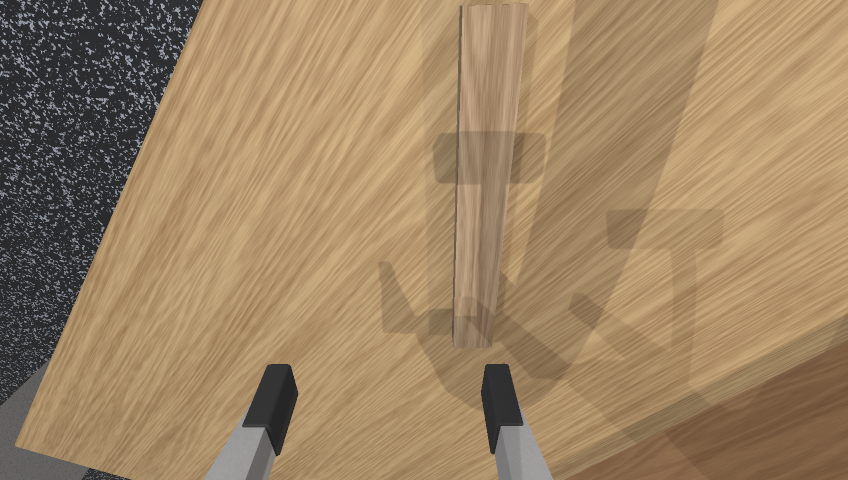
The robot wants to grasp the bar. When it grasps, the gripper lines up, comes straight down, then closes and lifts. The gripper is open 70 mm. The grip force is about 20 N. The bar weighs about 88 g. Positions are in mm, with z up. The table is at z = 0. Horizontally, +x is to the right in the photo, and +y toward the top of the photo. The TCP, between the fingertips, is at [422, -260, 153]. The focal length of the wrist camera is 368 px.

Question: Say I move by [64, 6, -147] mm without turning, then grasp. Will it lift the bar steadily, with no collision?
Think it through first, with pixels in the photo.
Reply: Open fingertips: [443, 193] and [542, 194]
Their height above the table: 6 mm
Way in: clear.
The fingers overlap it by 11 mm from their tips.
Width at the pads: 33 mm
Once gripped, the pads press on it head-on.
Weight: about 88 g
Center of mass: [479, 216], 17 mm horizontally from the middle of where it's gripped
The pads can hold that.
Answer: Yes.
